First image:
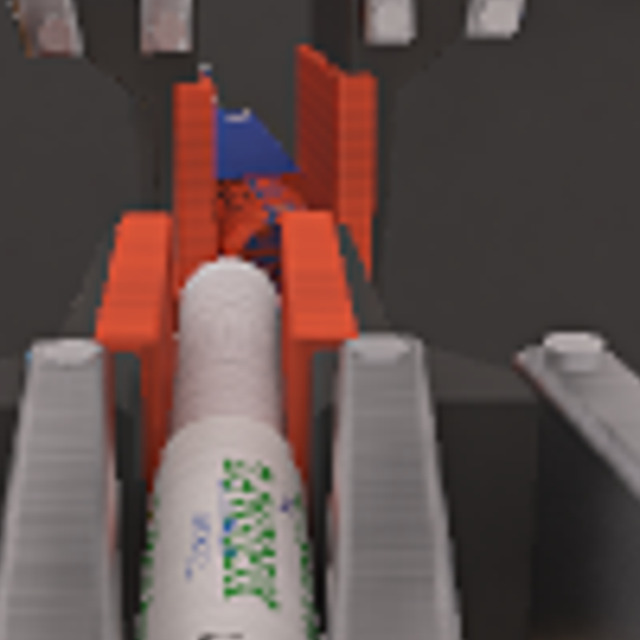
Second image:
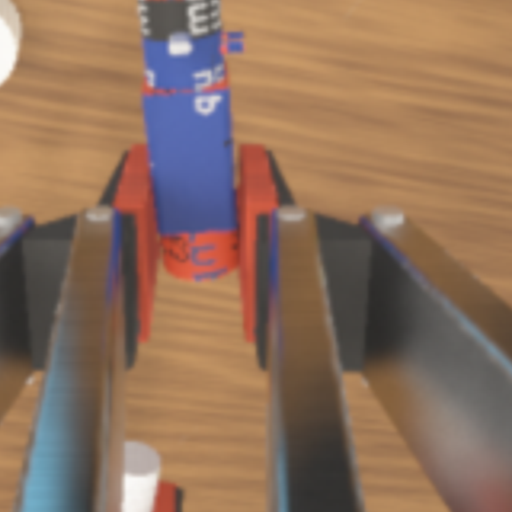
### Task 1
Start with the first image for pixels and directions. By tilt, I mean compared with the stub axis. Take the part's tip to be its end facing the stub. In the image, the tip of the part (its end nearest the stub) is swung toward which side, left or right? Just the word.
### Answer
right
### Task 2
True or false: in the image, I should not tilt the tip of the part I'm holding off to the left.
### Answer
False
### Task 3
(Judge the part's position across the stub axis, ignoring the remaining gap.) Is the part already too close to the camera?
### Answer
No
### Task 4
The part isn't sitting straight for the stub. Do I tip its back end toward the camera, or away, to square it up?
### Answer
Away
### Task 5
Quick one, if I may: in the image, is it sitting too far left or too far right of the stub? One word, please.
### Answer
right
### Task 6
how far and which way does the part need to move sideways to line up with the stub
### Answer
6 mm left
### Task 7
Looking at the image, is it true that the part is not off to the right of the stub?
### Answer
No
